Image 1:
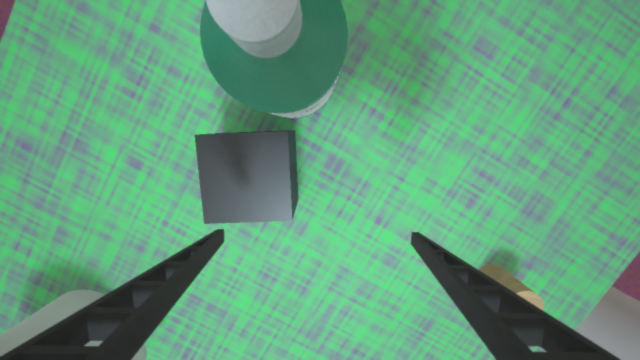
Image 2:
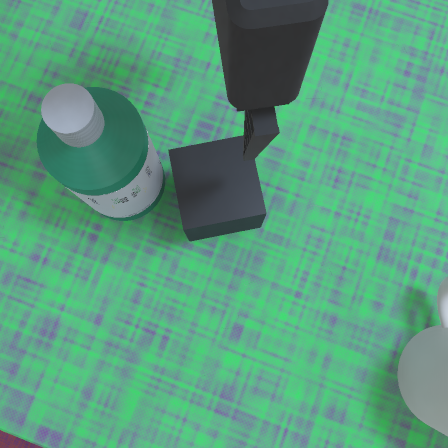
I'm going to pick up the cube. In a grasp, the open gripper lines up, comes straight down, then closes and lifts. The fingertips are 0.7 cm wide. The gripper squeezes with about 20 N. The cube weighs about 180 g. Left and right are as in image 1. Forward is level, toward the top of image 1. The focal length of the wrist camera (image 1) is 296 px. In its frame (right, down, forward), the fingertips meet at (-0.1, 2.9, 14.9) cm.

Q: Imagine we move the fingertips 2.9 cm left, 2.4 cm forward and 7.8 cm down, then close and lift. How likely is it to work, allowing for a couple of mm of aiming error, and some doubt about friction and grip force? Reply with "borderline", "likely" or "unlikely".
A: borderline

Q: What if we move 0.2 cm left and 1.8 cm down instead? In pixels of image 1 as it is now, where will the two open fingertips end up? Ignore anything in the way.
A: (231, 223) and (398, 226)

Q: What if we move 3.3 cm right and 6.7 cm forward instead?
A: (287, 97) and (490, 100)
